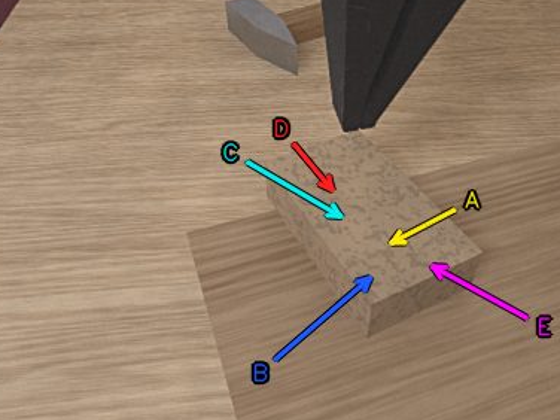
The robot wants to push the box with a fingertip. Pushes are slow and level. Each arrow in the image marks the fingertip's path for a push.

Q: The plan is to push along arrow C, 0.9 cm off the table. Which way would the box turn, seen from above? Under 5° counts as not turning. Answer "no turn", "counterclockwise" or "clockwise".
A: no turn
